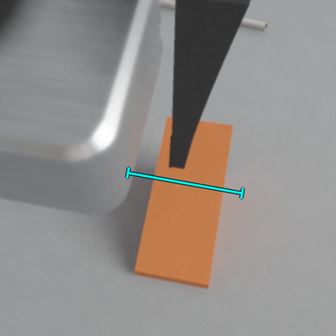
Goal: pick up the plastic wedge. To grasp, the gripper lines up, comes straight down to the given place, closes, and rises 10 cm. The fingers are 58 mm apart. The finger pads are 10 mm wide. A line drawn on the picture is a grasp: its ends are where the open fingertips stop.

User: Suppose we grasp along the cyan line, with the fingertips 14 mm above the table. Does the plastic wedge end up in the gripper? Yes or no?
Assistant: Yes
